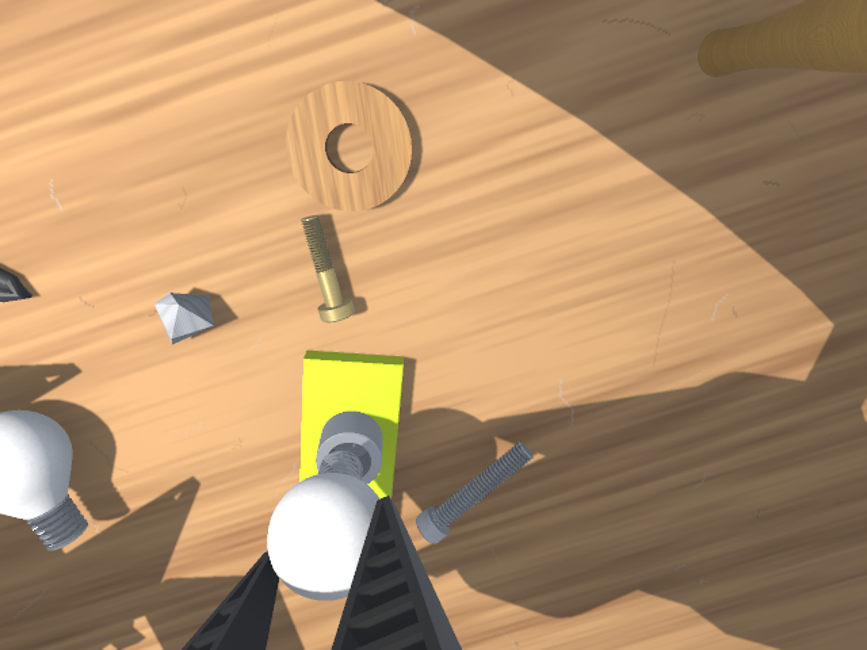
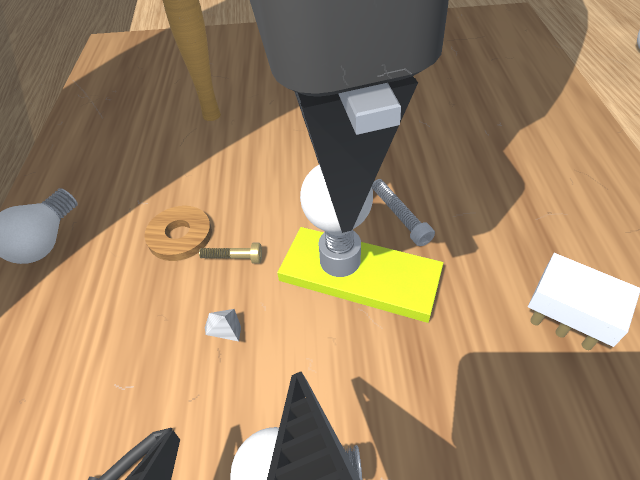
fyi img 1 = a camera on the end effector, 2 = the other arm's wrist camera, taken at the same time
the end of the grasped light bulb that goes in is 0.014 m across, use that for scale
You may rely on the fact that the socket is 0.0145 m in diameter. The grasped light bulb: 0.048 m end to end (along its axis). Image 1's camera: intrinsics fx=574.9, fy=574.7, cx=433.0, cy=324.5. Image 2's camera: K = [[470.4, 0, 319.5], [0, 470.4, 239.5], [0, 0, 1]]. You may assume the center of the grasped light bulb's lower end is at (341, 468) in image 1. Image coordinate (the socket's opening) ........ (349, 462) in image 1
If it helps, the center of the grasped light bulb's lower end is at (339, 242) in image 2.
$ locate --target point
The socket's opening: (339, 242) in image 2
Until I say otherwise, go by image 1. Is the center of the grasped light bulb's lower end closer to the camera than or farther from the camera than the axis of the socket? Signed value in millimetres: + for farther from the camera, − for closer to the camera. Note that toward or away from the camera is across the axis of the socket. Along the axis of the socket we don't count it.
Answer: 0.9
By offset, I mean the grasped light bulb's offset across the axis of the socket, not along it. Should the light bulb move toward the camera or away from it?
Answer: toward
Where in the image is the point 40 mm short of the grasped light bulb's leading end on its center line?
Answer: (326, 553)
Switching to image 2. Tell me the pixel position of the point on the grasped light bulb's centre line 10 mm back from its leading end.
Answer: (338, 229)
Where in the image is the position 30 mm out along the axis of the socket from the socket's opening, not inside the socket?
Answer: (338, 200)
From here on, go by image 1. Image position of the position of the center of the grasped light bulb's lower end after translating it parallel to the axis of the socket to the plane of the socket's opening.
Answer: (342, 463)
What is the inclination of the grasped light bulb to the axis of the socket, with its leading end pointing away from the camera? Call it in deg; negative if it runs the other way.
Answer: 1
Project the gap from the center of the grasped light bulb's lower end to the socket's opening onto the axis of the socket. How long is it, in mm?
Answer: 2.7 mm
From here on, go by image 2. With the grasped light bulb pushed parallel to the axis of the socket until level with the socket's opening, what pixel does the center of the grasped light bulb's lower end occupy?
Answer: (339, 246)
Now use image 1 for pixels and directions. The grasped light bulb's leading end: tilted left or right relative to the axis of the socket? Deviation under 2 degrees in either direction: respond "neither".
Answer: neither
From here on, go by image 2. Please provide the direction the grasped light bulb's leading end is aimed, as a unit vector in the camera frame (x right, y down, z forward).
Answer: [0.08, 0.63, 0.77]
